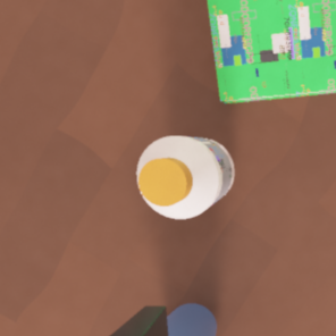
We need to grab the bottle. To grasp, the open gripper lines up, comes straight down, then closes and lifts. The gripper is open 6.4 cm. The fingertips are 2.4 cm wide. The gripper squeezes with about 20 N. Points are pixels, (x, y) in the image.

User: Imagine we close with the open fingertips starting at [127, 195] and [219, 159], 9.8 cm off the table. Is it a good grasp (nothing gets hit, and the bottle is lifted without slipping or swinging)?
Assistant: Yes.
